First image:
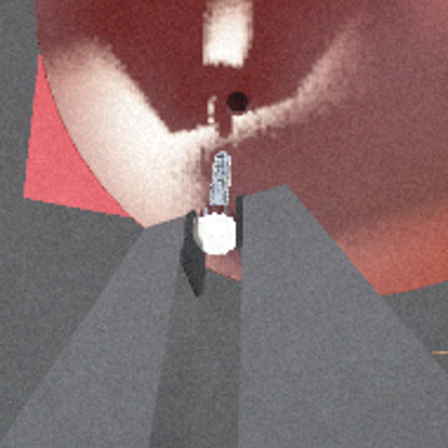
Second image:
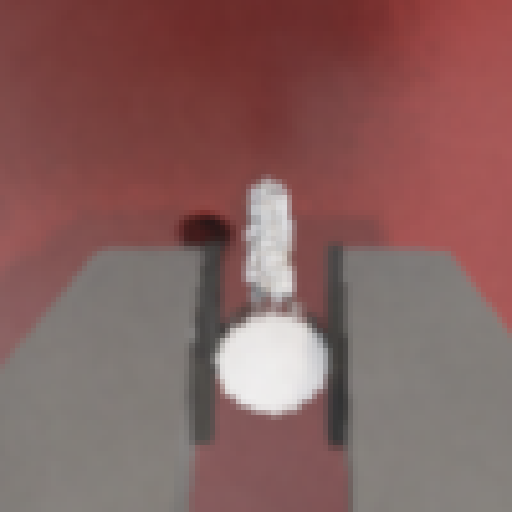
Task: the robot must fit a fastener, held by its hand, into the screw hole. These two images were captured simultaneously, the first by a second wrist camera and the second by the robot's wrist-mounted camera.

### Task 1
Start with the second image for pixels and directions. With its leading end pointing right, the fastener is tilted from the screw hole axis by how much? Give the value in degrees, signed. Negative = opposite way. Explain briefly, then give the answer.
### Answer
Leading end at [267, 198]
20 mm back along its center line: [271, 314]
If it were straight, that would be at [261, 312]
The difference has a component of 10.5 px right
At about 14.72 px/mm, that's 10.5 / 14.72 = 0.7 mm
Its rear end leans asin(0.7 / 20) = 2° that way, so its leading end points left
=> -2
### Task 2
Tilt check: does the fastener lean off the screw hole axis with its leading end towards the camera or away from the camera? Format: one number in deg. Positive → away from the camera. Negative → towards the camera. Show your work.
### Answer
Leading end at [267, 198]
20 mm back along its center line: [271, 314]
If it were straight, that would be at [261, 312]
The difference has a component of 1.2 px away from the camera
At about 13.12 px/mm, that's 1.2 / 13.12 = 0.1 mm
Its rear end leans asin(0.1 / 20) = 0° that way
=> 0
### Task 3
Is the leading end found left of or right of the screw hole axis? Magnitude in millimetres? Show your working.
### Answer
Leading end at [267, 198], screw hole at [205, 239]
Gap along the axis ≈ 6.9 mm
Pushed straight in, it lands at [269, 164]
Its miss has a component of 57.0 px right
Scale that way ≈ 12.38 px/mm
Offset = 57.0 / 12.38 = 4.6 mm
=> Right, 4.6 mm
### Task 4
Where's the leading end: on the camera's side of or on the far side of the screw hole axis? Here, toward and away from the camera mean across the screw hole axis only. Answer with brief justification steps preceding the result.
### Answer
The second image: leading end at [267, 198], screw hole at [205, 239]
The first image: leading end at [222, 159], screw hole at [237, 103]
Let g be the gap along the axis, d the offset away from the second image's camera, and s the offset to the right in the second image
s ≈ 4.6 mm
In the second image it looks -3.8 mm out along the axis: 0.41 g + 0.91 d - 0.03 s = -3.8
In the first image it looks 9.8 mm out along the axis: 0.35 g - 0.92 d + 0.18 s = 9.8
Solving: g = 6.9 mm, d = -7.1 mm
=> Camera's side
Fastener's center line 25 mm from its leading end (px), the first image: [216, 226]
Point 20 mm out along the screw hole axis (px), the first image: [239, 147]
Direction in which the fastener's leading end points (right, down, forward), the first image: [0.02, -0.30, 0.95]
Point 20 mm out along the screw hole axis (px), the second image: [191, 351]
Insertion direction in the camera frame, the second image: [0.00, -0.25, 0.97]
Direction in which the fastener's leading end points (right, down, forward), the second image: [-0.03, -0.26, 0.97]
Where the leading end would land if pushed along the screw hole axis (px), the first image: [222, 143]
